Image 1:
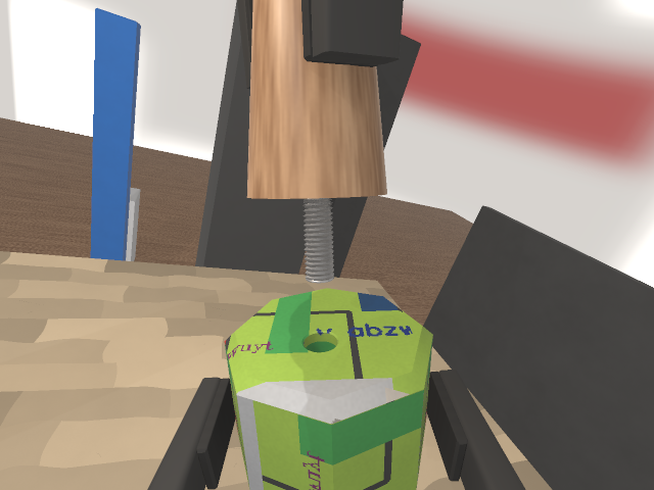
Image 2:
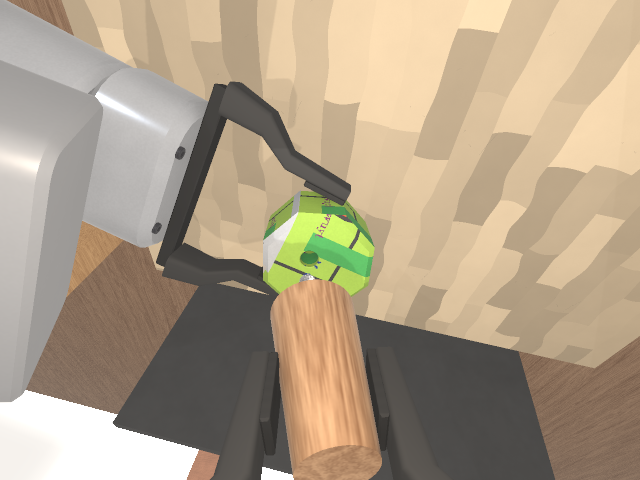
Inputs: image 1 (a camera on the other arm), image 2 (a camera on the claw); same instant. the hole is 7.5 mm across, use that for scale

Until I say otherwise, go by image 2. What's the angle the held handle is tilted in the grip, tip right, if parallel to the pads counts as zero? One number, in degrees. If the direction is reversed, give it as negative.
-6
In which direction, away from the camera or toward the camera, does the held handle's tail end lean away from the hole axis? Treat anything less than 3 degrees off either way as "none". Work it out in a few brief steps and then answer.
If it were straight, the held handle would be seen about 34° from end-on
It's seen about 38° from end-on
Its tail end leans 38 - 34 = 4° away from the camera, so its tip points toward the camera
Final answer: Away
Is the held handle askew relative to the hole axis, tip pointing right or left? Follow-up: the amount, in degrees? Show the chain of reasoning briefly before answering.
Tip at (307, 280)
50 mm back along its center line: (328, 412)
If it were straight, that would be at (303, 405)
The difference has a component of 25.3 px right
At about 4.36 px/mm, that's 25.3 / 4.36 = 5.8 mm
Its tail end leans asin(5.8 / 50) = 7° that way, so its tip points left
Final answer: 7 degrees left
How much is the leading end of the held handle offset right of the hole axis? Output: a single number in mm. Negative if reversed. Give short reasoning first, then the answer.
Tip at (307, 280), hole at (309, 259)
Gap along the axis ≈ 15.0 mm
Pushed straight in, it lands at (307, 259)
Its miss has a component of 1.4 px left
Scale that way ≈ 2.47 px/mm
Offset = 1.4 / 2.47 = 0.6 mm
Final answer: -0.6
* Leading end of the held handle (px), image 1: (319, 279)
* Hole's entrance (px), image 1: (320, 340)
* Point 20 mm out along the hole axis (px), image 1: (317, 255)
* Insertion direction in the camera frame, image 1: [0.03, 0.95, 0.31]
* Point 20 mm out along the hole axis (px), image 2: (308, 288)
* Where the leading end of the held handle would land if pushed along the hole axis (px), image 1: (322, 342)
